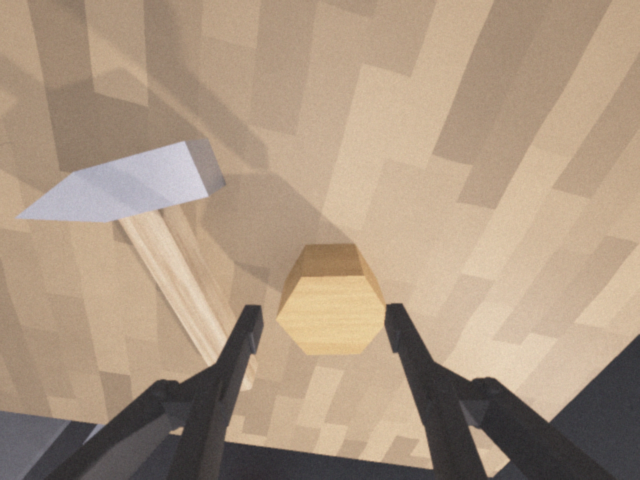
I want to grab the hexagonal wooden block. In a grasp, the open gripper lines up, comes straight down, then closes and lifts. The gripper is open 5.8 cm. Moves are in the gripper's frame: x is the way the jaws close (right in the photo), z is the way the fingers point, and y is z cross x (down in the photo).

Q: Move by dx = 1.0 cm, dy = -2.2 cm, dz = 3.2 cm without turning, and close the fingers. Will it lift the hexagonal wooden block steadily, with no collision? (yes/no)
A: no

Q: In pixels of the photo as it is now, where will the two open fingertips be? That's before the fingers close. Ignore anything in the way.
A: (288, 245) and (393, 243)

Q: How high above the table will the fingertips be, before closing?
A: 2.3 cm

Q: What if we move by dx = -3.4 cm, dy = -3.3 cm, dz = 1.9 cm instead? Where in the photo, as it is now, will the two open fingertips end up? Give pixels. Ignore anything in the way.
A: (195, 237) and (312, 235)
